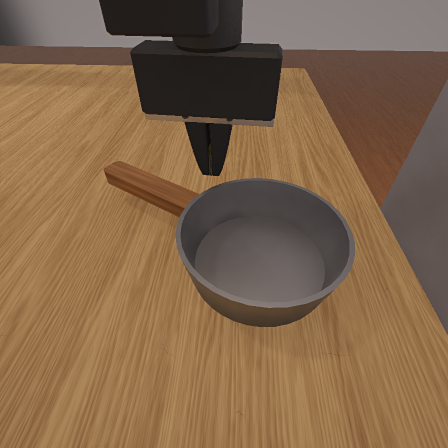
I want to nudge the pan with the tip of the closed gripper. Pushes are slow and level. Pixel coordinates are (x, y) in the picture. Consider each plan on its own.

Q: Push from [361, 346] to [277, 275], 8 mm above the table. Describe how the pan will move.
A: It slides along with almost no turn.

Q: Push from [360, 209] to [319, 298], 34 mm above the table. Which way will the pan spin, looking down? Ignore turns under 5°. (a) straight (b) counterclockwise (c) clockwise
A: c

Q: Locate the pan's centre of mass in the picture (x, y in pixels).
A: [250, 246]

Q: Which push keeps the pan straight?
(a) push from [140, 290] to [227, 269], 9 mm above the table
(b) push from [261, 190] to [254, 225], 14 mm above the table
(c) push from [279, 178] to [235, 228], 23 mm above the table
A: (b)

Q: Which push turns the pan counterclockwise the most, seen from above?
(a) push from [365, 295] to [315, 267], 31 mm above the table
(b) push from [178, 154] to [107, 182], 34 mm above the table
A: (b)
